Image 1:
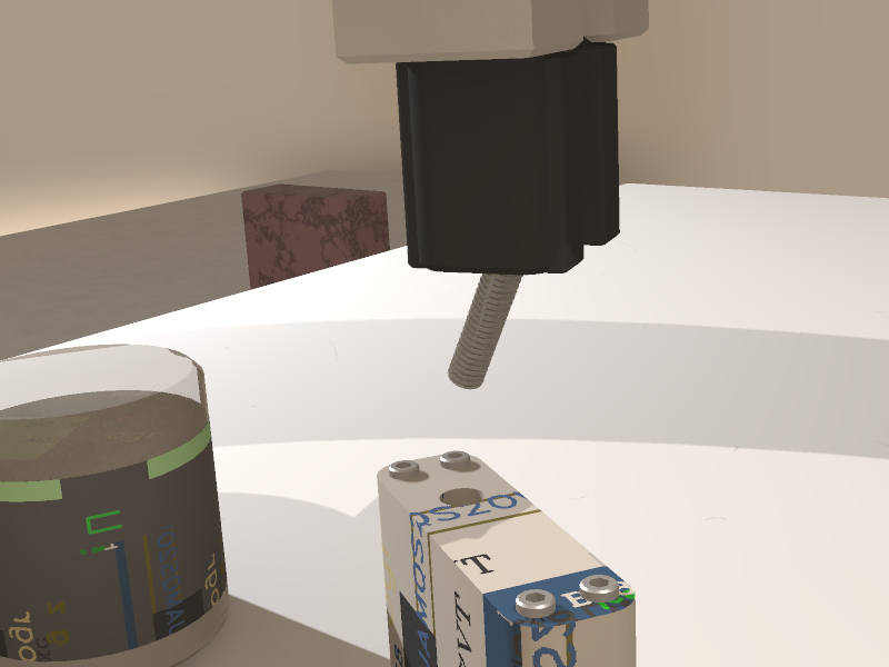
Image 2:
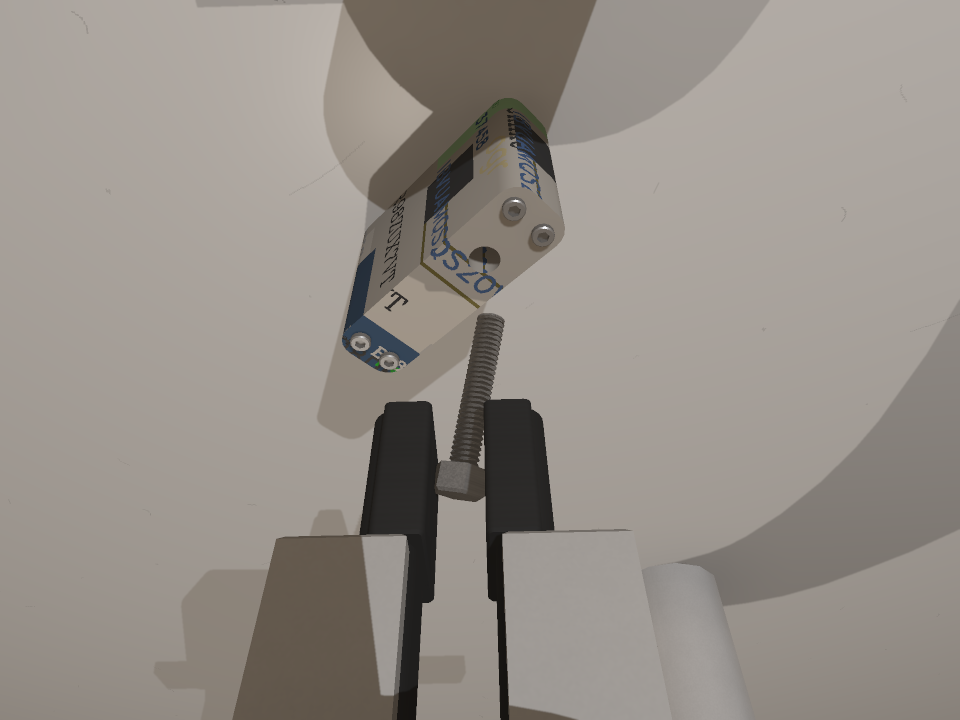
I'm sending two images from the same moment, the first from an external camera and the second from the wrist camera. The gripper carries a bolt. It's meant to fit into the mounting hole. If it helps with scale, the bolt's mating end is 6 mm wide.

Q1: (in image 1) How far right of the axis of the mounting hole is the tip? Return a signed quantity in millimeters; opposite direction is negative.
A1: 1.4
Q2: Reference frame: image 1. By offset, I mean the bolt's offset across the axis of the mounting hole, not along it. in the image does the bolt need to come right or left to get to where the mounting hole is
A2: left
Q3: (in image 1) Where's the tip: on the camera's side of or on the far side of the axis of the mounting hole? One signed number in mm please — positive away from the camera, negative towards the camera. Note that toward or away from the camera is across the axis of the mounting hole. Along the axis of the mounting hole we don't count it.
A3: 0.6
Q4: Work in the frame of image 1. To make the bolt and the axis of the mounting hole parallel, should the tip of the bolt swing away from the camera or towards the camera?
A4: Towards
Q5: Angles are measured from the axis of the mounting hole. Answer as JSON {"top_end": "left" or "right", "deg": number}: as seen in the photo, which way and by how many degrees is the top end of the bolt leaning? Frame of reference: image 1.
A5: {"top_end": "right", "deg": 18}
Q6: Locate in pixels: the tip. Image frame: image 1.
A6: (464, 378)
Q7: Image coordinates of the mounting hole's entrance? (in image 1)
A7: (462, 496)
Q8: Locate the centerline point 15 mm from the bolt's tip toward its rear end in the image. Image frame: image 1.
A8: (492, 302)
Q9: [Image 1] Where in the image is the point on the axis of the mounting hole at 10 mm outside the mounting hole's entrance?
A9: (458, 438)
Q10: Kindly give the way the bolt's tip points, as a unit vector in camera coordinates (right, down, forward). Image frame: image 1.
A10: [-0.26, 0.78, 0.57]
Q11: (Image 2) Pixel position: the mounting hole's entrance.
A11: (484, 260)
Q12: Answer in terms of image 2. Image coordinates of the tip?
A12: (491, 318)
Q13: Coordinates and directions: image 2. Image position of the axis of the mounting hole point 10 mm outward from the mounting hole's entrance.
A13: (485, 286)
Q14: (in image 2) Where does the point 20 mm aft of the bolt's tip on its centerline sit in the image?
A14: (474, 409)
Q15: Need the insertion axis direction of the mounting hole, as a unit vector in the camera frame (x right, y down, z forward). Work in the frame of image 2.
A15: [-0.01, -0.68, 0.73]
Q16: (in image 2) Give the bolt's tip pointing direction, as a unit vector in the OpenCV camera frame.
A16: [0.18, -0.92, 0.36]
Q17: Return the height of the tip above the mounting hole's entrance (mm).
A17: 19.8
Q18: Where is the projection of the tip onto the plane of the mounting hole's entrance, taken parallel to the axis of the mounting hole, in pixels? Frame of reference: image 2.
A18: (489, 263)
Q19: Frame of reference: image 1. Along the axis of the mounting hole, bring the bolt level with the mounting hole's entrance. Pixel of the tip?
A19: (471, 495)
